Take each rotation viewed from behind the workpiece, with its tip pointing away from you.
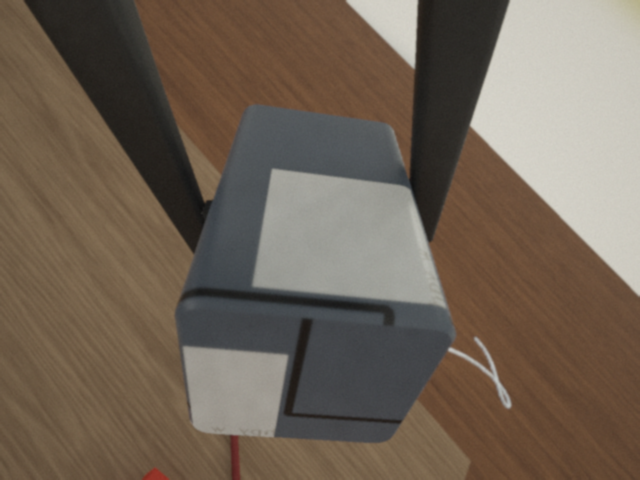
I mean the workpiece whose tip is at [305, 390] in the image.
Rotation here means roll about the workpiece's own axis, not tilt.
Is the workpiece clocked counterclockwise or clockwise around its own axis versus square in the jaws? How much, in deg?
Counterclockwise, 15 degrees
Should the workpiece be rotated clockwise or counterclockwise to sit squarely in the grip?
Clockwise
